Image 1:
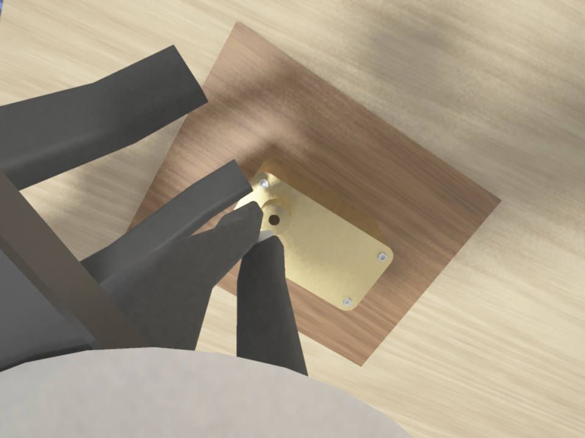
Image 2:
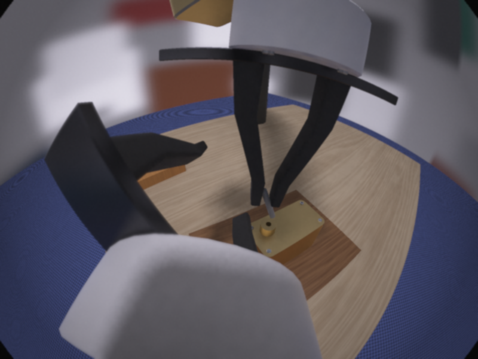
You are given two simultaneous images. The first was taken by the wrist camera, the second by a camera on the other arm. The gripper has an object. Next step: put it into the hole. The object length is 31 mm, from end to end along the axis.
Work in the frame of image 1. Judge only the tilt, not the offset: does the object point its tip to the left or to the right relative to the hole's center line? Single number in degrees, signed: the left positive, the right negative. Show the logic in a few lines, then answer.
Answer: Tip at (268,235)
10 mm back along its center line: (261,236)
If it were straight, that would be at (266,244)
The difference has a component of 6.1 px to the left
At about 2.59 px/mm, that's 6.1 / 2.59 = 2.4 mm
Its tail end leans asin(2.4 / 10) = 14° that way, so its tip points to the right
Answer: -14

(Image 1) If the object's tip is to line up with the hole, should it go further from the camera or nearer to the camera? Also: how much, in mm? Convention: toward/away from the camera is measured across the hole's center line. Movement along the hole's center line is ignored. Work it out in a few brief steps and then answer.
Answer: Image 1: tip at (268,235), hole at (274,220)
Image 2: tip at (272,216), hole at (268,224)
Let g be the gap along the axis, d the offset away from image 1's camera, and s the offset to the right in image 1
s ≈ -0.6 mm
In image 1 it looks 6.7 mm out along the axis: 0.32 g + 0.95 d + 0.01 s = 6.7
In image 2 it looks 6.8 mm out along the axis: 0.63 g - 0.37 d + 0.69 s = 6.8
Solving: g = 13.0 mm, d = 2.7 mm
Answer: nearer, 2.7 mm

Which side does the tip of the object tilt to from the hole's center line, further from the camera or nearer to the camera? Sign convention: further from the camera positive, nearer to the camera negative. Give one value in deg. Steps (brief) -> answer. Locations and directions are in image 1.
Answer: Tip at (268,235)
10 mm back along its center line: (261,236)
If it were straight, that would be at (266,244)
The difference has a component of 6.0 px nearer to the camera
At about 2.4 px/mm, that's 6.0 / 2.4 = 2.5 mm
Its tail end leans asin(2.5 / 10) = 14° that way, so its tip points further from the camera
Answer: 14
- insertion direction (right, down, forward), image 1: [0.03, -0.31, 0.95]
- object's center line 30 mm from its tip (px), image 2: (263,191)
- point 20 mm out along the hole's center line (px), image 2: (271,208)
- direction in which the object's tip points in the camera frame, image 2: [0.33, 0.75, 0.58]
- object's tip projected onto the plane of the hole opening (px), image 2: (270,226)
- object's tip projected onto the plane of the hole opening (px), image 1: (271,225)
